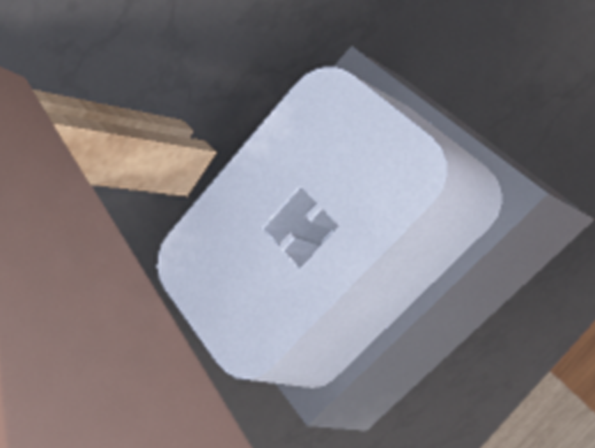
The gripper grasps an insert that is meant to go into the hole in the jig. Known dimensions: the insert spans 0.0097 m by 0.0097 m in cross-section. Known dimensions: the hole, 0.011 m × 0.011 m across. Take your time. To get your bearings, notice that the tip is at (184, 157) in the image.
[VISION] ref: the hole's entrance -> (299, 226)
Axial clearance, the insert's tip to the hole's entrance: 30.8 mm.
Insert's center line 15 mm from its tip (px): (126, 148)
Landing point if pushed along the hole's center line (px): (280, 193)
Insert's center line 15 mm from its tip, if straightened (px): (128, 136)
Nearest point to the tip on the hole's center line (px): (201, 193)
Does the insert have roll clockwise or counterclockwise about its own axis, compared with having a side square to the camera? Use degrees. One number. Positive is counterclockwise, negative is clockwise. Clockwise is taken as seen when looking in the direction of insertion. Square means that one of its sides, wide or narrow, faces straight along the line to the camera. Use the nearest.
-30
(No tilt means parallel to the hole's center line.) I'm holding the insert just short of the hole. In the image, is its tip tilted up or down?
Up
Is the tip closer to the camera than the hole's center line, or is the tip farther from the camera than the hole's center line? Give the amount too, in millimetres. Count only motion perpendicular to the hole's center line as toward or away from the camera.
6.1 mm farther
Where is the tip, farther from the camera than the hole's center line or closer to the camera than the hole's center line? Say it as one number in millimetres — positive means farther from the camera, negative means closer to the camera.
6.1
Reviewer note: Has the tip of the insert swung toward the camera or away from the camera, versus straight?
The tip has swung 2° away from the camera.
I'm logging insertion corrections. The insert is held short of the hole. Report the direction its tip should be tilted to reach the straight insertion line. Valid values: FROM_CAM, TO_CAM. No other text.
TO_CAM
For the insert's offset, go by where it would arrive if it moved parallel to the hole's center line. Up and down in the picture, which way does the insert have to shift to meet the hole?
Down
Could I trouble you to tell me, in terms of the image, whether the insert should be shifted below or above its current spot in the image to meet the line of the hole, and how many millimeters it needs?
Below, 5.0 mm
